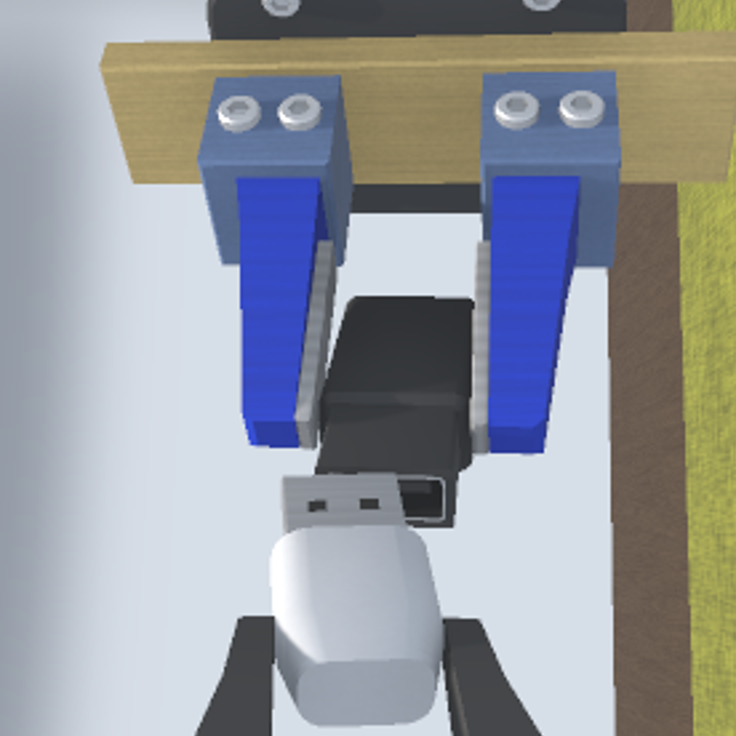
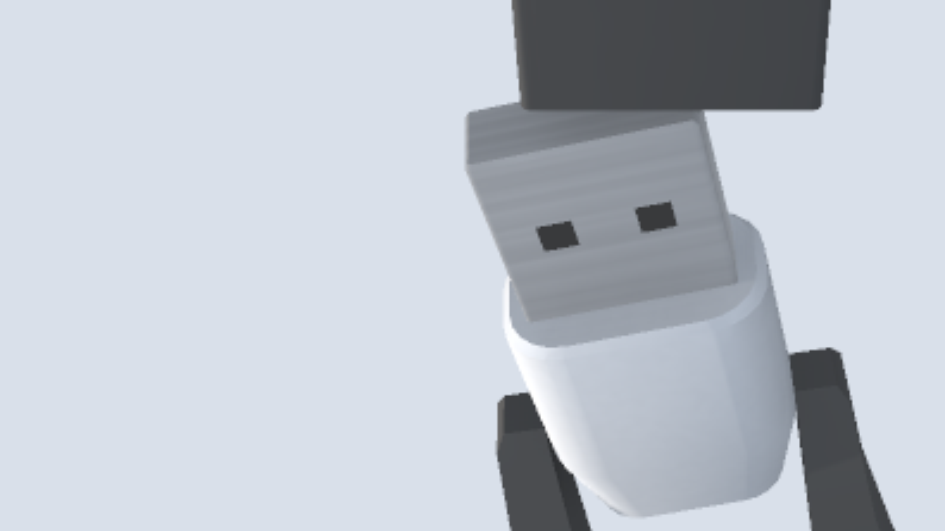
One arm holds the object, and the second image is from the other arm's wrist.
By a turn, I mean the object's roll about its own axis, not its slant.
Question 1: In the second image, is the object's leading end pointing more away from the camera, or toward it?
Toward
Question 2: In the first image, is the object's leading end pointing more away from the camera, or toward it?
Away
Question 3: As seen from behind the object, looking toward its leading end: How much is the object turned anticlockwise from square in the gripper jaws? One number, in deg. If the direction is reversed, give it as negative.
0
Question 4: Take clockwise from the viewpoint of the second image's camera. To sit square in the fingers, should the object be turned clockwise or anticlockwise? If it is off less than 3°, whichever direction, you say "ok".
ok
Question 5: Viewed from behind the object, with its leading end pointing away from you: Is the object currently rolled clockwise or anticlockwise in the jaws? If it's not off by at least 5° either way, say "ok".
ok
